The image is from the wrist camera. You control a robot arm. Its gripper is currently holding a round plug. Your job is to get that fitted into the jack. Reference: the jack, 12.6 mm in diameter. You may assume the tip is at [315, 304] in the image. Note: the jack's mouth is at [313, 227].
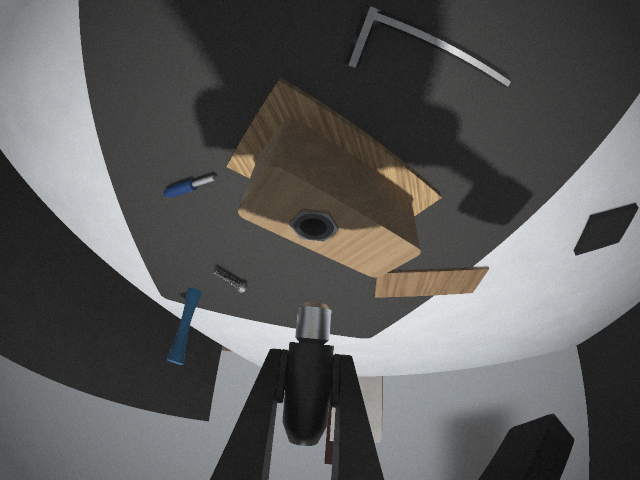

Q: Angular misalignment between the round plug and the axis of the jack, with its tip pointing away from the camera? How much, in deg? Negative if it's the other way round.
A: -15
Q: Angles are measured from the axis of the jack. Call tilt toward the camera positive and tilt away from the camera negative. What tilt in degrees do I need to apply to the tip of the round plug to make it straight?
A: -15°
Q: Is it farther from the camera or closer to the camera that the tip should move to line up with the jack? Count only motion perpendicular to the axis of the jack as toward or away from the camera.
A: Farther
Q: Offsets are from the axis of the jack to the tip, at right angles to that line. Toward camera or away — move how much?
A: 7.7 mm away from the camera.
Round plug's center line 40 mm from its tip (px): [305, 416]
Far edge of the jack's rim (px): [312, 235]
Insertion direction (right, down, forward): [0.07, -0.80, 0.60]
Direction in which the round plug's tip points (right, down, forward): [0.08, -0.92, 0.38]
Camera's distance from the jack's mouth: 12.6 cm
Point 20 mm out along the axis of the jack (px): [309, 264]
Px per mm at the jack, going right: 2.2
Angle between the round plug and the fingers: 26 degrees
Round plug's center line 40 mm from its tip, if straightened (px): [305, 420]
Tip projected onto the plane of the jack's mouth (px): [322, 216]
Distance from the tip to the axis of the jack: 8.4 mm
